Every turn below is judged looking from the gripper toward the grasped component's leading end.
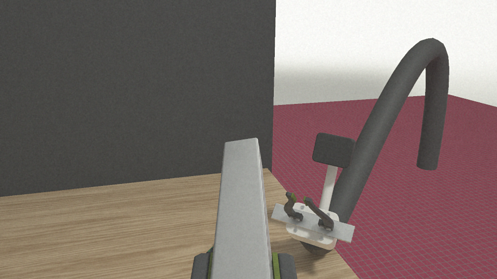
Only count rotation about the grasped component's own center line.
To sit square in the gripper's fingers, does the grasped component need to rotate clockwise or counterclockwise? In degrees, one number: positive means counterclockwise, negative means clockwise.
-9
